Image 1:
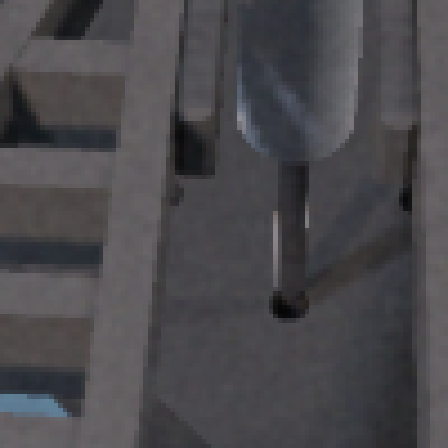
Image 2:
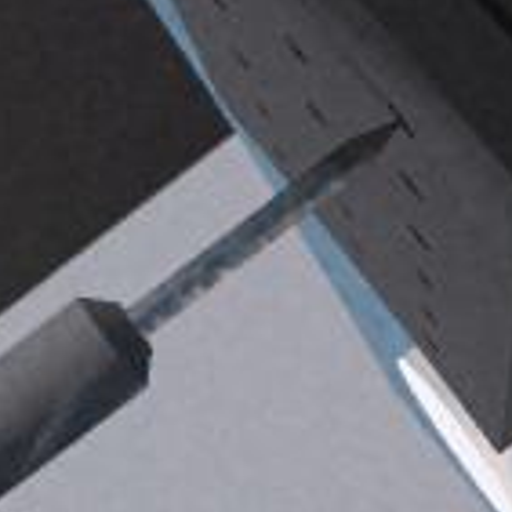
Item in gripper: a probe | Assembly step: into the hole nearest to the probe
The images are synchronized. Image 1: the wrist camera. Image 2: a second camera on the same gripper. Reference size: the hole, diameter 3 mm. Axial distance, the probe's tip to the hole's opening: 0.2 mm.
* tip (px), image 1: (289, 303)
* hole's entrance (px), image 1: (289, 304)
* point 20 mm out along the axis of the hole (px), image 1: (294, 157)
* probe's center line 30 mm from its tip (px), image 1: (298, 67)
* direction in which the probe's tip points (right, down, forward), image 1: [-0.01, 0.71, 0.71]
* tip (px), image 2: (399, 122)
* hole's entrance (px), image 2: (401, 120)
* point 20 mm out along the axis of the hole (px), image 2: (169, 298)
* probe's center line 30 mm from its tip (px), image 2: (51, 388)
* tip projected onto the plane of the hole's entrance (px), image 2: (401, 120)
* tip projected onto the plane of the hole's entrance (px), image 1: (289, 304)
